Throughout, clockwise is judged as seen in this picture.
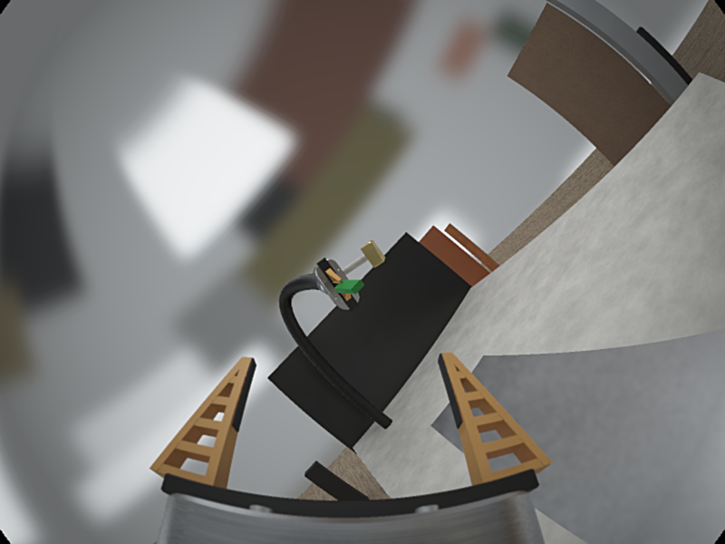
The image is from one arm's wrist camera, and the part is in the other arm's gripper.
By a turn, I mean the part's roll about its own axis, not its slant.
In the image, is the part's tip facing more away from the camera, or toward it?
toward
